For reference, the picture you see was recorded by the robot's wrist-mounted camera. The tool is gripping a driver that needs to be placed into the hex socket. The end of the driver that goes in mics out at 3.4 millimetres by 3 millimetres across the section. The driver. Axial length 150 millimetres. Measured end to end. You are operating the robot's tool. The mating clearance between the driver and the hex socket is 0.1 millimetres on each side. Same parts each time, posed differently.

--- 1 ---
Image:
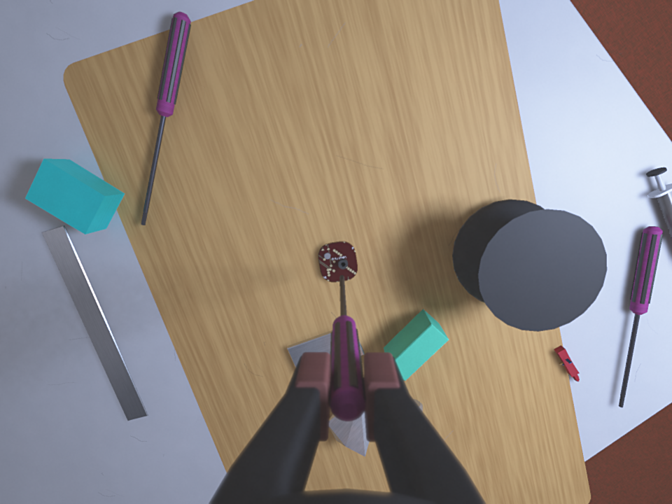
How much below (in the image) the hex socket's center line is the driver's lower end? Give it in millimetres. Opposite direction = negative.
2

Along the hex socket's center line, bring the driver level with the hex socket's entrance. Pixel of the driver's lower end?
(342, 267)

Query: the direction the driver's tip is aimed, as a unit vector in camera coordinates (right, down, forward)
[0.00, -0.21, 0.98]

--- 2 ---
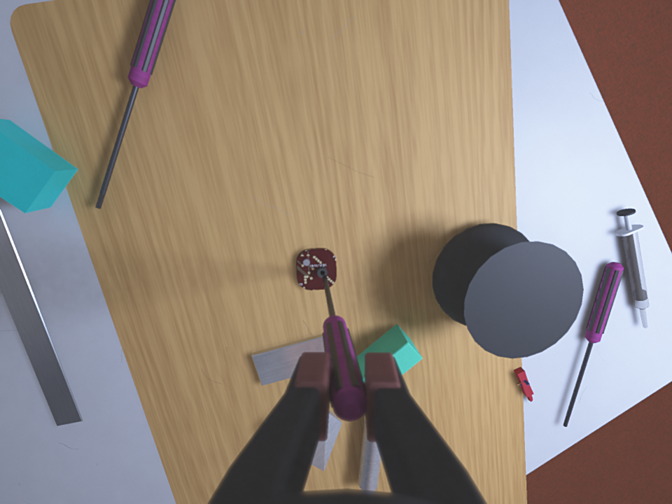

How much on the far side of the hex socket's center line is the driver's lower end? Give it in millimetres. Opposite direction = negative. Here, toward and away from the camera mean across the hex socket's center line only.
0

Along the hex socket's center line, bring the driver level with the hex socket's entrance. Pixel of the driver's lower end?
(323, 272)

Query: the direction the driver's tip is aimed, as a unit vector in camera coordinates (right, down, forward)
[-0.08, -0.22, 0.97]

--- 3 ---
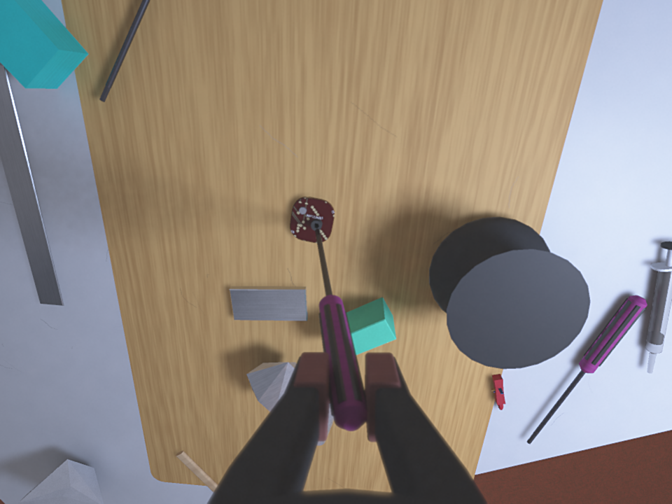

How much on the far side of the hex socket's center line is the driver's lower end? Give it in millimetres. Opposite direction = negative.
1

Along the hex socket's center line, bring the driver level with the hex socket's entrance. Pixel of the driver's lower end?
(318, 227)

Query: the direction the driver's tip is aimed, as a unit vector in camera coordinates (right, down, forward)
[-0.12, -0.46, 0.88]

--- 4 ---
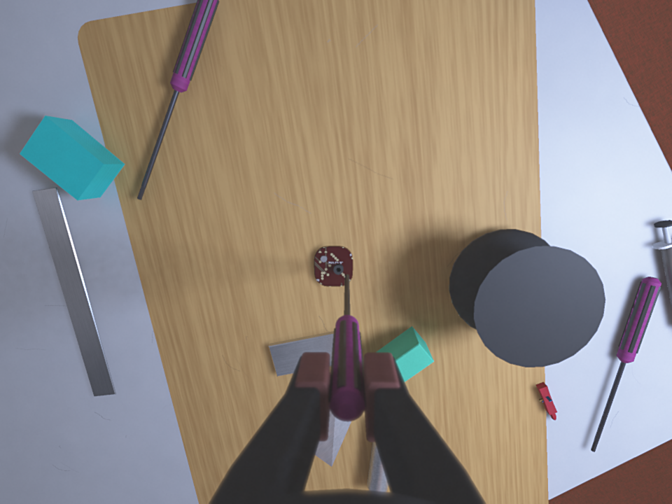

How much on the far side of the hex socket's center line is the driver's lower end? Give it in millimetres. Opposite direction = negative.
-1

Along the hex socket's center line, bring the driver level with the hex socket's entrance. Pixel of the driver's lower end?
(347, 269)

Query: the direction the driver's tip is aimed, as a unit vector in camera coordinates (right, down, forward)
[0.03, -0.22, 0.98]

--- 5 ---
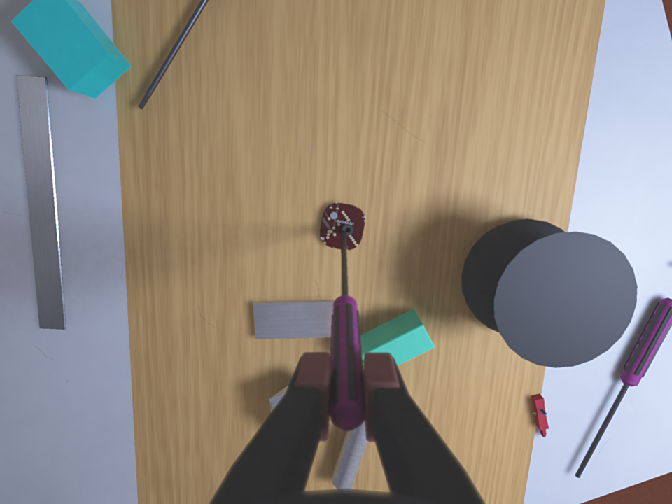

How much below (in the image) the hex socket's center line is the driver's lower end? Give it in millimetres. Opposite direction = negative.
1

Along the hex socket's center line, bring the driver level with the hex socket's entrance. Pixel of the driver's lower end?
(343, 231)

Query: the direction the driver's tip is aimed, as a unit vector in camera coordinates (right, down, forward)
[0.01, -0.45, 0.89]

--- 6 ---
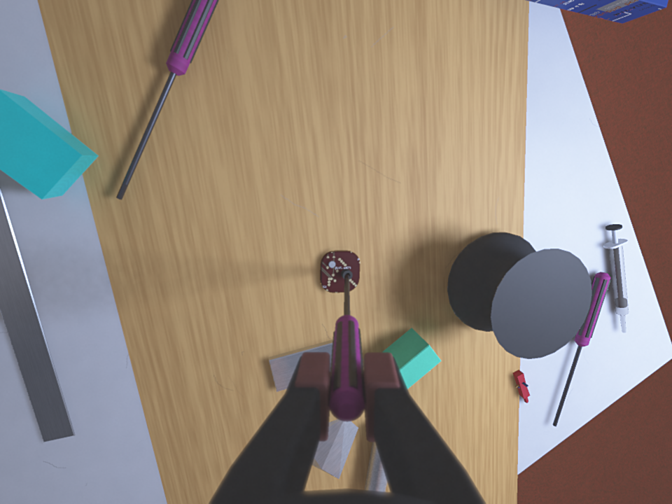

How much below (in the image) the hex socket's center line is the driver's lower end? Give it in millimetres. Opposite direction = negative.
-2

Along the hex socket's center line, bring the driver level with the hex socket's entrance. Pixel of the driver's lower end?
(343, 272)

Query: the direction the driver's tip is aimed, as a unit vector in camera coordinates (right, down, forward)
[0.03, -0.22, 0.98]

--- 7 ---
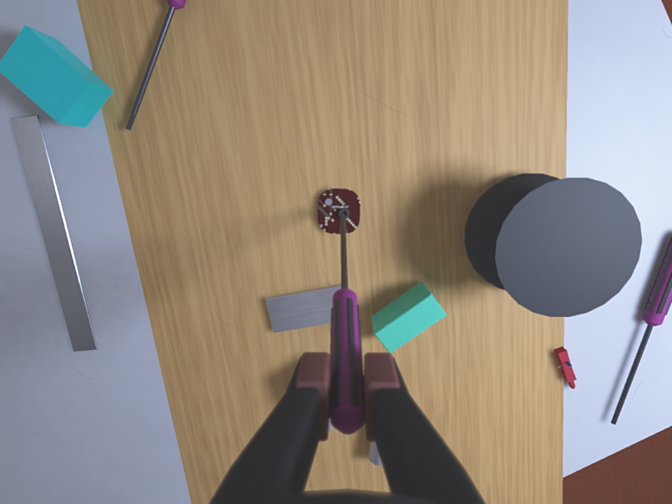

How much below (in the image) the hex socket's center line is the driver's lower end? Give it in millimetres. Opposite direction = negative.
-1

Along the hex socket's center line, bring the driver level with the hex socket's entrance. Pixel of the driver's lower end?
(342, 212)

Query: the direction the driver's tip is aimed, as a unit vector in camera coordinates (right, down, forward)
[0.00, -0.54, 0.84]

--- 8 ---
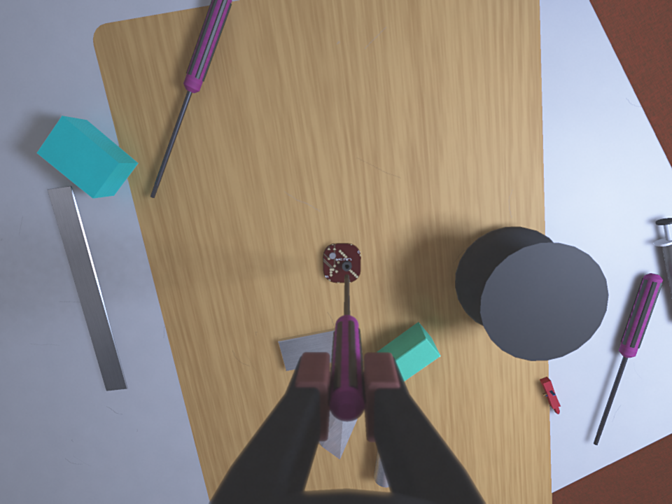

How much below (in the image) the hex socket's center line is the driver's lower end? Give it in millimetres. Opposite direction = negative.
0

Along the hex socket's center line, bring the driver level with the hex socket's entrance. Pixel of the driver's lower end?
(346, 266)

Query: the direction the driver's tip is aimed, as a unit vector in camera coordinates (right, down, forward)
[0.03, -0.22, 0.98]
